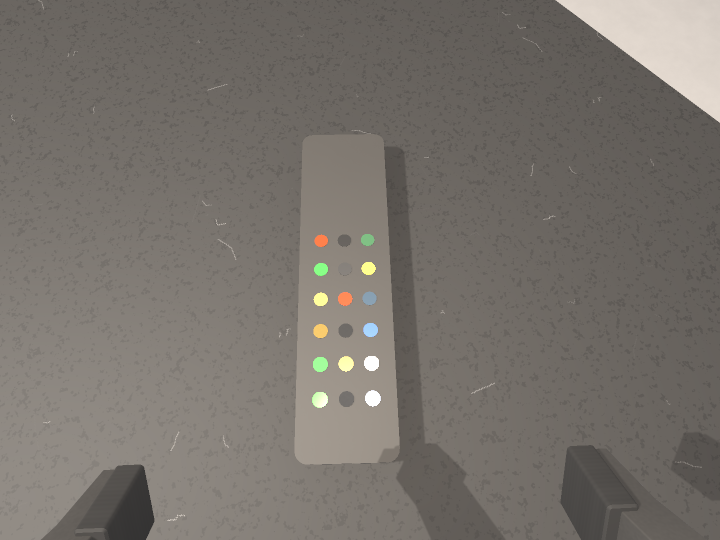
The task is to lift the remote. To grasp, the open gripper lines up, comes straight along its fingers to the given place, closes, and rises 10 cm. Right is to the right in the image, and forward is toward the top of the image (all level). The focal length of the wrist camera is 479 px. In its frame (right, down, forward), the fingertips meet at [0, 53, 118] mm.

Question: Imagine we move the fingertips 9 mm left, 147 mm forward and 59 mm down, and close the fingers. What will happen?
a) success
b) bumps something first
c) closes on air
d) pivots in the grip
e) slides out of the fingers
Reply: c
